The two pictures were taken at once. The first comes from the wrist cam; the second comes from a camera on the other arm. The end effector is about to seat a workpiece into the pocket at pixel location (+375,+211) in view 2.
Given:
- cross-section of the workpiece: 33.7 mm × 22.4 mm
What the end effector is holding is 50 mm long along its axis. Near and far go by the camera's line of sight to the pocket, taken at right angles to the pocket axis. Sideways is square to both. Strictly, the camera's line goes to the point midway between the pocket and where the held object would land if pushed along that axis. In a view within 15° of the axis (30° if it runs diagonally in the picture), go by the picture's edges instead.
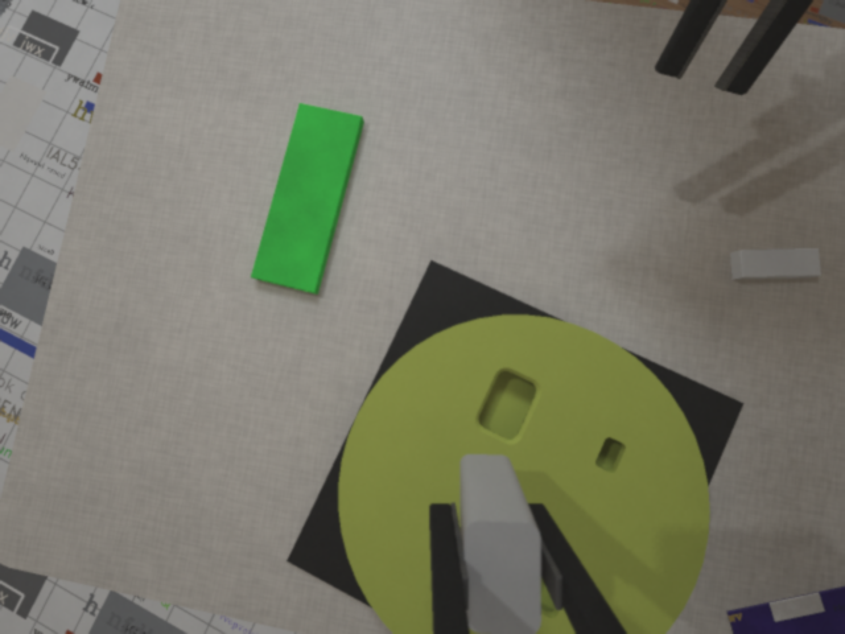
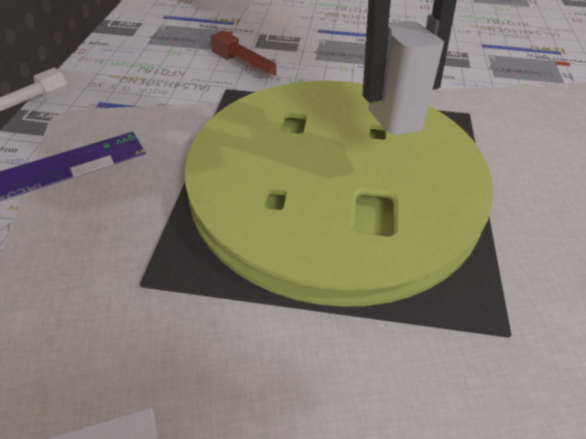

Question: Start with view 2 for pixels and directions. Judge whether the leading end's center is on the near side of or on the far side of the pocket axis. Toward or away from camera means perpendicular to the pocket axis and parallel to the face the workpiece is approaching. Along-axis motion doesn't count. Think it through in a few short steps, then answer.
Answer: View 2: leading end at (394, 118), pocket at (375, 211)
View 1: leading end at (485, 492), pocket at (508, 405)
Let g be the gap along the axis, d the offset away from view 2's camera, and s the offset to the right in view 2
s ≈ -0.3 mm
In view 2 it looks 56.3 mm out along the axis: 0.71 g + 0.71 d = 56.3
In view 1 it looks 35.0 mm across the axis (down is positive): 0.99 d + 0.17 s = 35.0
Solving: g = 43.9 mm, d = 35.4 mm
So: far side

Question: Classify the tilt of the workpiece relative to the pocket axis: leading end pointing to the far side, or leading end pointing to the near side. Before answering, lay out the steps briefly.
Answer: If it were straight, the workpiece would be seen about 56° from end-on
It's seen about 61° from end-on
Its back end leans 61 - 56 = 5° to the far side, so its leading end points to the near side
So: near side

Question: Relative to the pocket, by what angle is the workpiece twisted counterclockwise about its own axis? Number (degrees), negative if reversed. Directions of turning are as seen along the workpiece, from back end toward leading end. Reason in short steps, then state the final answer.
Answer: Across its leading end, its midline runs from (377, 120) to (411, 115)
Matched to the pocket, that would run from (375, 116) to (413, 120)
So it's rolled about 26° counterclockwise
So: 26
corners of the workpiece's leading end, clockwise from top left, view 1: (459, 454), (511, 455), (511, 532), (460, 530)
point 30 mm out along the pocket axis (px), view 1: (520, 416)
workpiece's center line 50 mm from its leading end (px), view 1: (502, 577)
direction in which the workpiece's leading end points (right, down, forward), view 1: [0.08, -0.01, 1.00]
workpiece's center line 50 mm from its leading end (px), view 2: (411, 33)
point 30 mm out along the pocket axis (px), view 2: (383, 174)
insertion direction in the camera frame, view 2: [-0.02, 0.68, 0.73]
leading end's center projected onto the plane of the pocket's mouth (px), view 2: (382, 173)
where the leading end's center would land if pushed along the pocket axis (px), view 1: (475, 459)
